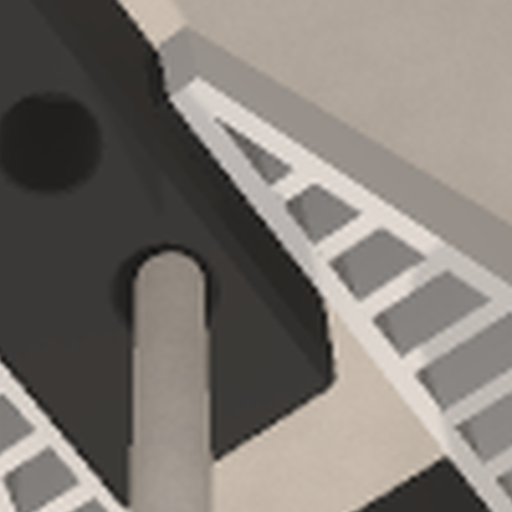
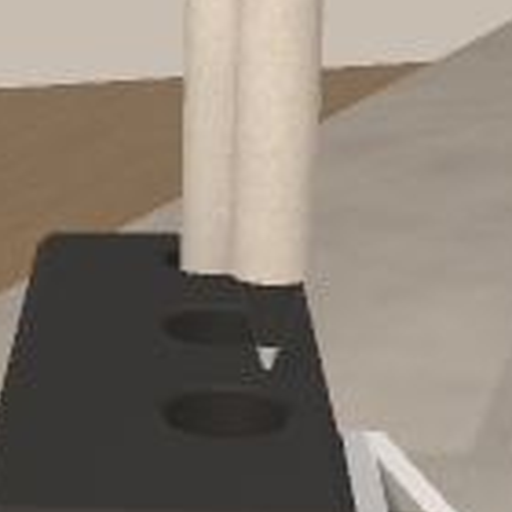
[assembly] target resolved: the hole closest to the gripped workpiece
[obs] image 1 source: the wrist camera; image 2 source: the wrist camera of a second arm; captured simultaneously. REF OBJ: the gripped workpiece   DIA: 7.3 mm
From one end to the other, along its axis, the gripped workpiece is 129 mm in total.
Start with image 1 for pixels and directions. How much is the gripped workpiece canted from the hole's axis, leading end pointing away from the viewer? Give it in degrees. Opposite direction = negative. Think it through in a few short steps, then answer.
Leading end at [169, 253]
50 mm back along its center line: [171, 454]
If it were straight, that would be at [171, 454]
The difference has a component of 0.0 px toward the viewer
At about 9.75 px/mm, that's 0.0 / 9.75 = 0.0 mm
Its rear end leans asin(0.0 / 50) = 0° that way
Final answer: 0

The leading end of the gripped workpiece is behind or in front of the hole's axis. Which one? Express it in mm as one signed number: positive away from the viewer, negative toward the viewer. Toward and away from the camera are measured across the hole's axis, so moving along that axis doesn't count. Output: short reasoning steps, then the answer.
Image 1: leading end at [169, 253], hole at [164, 292]
Image 2: leading end at [267, 367], hole at [225, 409]
Let g be the gap along the axis, d the offset away from image 1's camera, and s the offset to the right in image 1
s ≈ 0.6 mm
In image 1 it looks -4.4 mm out along the axis: 0.38 g + 0.92 d = -4.4
In image 2 it looks 3.9 mm out along the axis: 0.92 g - 0.33 d - 0.22 s = 3.9
Solving: g = 2.3 mm, d = -5.7 mm
Final answer: -5.7

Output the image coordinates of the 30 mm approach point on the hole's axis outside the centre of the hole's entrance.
[164, 406]

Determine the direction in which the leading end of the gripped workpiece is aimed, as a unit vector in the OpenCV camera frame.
[0.08, -0.47, 0.88]

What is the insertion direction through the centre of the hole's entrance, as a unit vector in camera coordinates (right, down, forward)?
[0.08, -0.47, 0.88]

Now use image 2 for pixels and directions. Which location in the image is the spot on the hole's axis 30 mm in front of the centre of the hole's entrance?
[234, 76]

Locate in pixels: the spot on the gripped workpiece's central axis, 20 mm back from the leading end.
[274, 152]

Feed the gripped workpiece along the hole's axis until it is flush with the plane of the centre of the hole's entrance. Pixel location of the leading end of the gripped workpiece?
[266, 391]

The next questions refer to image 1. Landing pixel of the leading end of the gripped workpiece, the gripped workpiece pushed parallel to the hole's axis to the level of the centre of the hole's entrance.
[169, 245]
